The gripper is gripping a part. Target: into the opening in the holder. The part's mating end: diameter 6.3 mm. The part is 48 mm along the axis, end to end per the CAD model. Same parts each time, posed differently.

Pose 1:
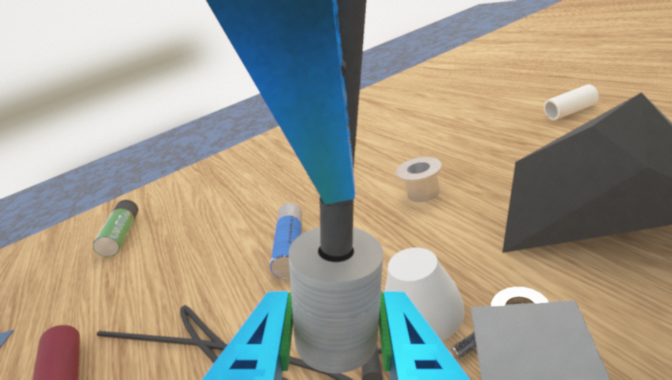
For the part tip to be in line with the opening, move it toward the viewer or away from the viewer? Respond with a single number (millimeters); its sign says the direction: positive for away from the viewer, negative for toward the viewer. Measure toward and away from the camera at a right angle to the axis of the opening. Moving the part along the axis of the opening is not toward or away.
0

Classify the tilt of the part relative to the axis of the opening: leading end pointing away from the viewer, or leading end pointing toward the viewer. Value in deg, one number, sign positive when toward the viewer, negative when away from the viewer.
0
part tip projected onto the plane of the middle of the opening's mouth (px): (336, 250)

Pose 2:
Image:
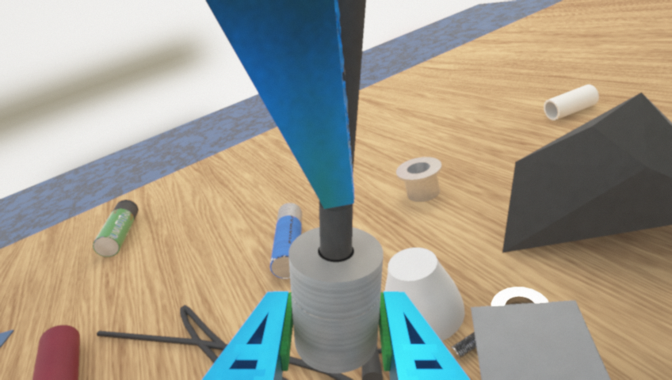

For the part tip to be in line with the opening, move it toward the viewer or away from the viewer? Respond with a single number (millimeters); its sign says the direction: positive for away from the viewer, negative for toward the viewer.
0

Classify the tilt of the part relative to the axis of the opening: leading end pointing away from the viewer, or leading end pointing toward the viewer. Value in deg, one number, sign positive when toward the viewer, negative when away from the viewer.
0
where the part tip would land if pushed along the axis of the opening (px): (335, 250)

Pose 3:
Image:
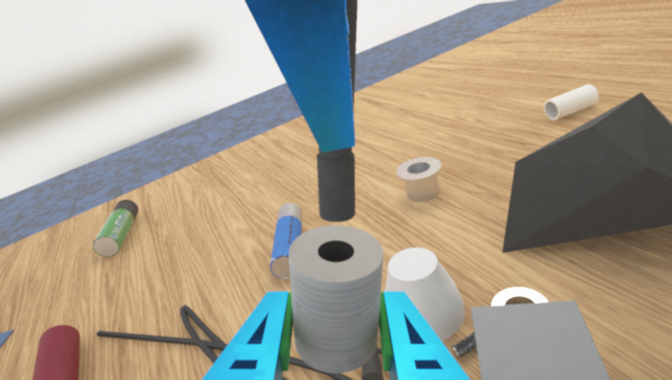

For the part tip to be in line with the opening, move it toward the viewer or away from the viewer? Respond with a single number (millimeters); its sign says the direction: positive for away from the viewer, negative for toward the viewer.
4

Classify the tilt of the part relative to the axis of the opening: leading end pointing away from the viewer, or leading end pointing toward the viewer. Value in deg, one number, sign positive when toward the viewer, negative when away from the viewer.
7
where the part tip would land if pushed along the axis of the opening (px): (337, 264)

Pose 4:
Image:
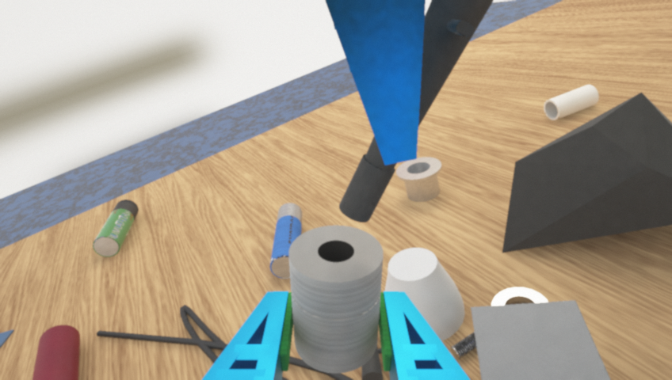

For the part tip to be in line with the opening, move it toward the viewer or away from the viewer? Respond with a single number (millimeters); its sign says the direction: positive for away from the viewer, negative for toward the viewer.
0

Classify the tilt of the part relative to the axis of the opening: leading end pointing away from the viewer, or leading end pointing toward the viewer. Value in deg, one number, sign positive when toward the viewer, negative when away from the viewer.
4
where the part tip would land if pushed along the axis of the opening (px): (353, 250)

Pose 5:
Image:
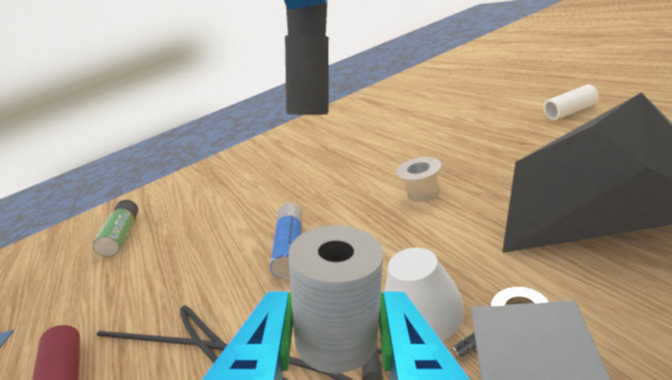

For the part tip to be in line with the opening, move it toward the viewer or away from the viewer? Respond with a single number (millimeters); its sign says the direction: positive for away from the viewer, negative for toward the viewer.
6

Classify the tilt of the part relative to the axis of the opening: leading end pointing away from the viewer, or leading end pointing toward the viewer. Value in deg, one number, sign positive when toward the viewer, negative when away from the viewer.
15
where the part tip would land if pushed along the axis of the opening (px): (312, 271)

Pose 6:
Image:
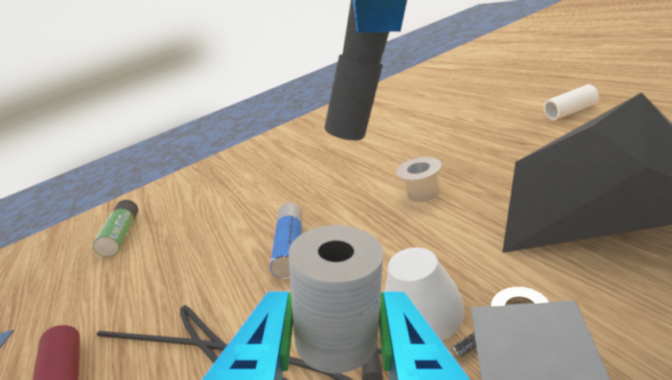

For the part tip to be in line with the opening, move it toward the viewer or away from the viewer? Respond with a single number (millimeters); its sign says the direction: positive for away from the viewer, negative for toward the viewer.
7

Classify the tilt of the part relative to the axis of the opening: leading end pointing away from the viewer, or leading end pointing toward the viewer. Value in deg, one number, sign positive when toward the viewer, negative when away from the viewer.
2
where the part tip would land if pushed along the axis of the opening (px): (342, 272)
